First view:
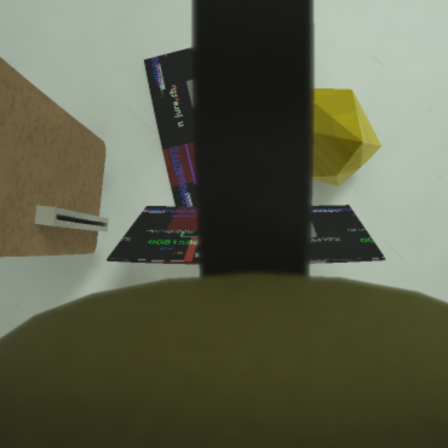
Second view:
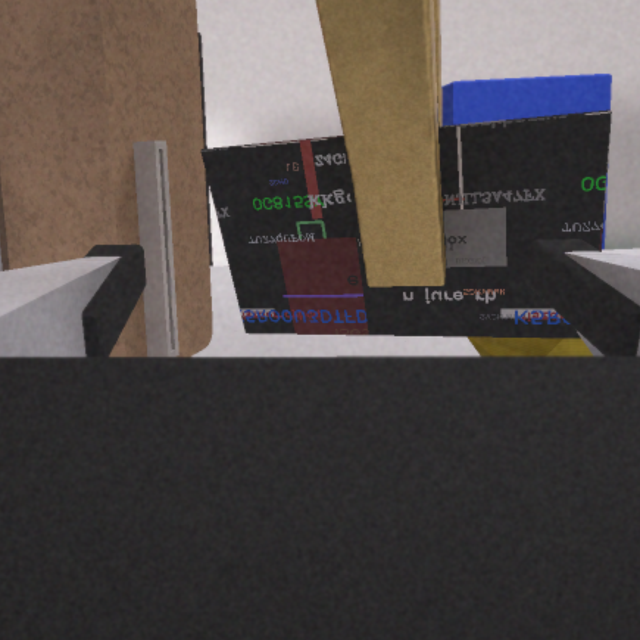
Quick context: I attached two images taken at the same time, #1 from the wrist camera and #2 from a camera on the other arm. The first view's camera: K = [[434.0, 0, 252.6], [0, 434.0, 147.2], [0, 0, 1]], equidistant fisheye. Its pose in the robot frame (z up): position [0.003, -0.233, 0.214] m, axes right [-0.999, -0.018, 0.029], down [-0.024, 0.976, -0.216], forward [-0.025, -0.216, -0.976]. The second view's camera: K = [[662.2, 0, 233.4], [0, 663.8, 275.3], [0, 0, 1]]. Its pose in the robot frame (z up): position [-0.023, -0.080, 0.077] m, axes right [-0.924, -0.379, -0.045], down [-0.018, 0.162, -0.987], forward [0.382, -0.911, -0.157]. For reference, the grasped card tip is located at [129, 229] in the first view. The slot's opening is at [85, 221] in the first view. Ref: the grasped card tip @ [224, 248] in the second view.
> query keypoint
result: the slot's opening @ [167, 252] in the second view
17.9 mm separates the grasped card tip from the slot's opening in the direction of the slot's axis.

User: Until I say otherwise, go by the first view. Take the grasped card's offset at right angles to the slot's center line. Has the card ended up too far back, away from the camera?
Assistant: No

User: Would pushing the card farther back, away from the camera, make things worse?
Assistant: No

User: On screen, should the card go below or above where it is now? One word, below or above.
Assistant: above

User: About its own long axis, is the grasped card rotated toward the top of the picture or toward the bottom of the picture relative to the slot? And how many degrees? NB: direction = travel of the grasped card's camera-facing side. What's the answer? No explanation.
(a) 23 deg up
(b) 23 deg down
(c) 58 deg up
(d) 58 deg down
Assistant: b

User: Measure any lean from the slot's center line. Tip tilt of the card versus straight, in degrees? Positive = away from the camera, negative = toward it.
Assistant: +2°

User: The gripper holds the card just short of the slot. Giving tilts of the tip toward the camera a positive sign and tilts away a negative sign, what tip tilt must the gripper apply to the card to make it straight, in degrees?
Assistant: +2°
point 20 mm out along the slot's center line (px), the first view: [135, 226]
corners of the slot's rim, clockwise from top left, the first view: [57, 214], [106, 223], [106, 226], [57, 219]
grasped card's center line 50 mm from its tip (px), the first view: [266, 230]
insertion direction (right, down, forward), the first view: [-1.00, -0.06, -0.02]
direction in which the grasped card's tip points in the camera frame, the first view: [-1.00, 0.01, 0.00]
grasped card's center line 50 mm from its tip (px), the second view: [425, 241]
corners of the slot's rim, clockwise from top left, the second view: [159, 151], [162, 151], [174, 347], [171, 348]
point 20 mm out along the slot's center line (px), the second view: [234, 252]
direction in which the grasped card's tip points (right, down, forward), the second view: [-0.93, 0.02, 0.36]
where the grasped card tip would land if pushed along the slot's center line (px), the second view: [164, 247]
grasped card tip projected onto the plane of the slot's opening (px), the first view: [84, 224]

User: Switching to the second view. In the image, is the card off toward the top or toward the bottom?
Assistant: Top

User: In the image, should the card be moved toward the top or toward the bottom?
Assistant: Bottom
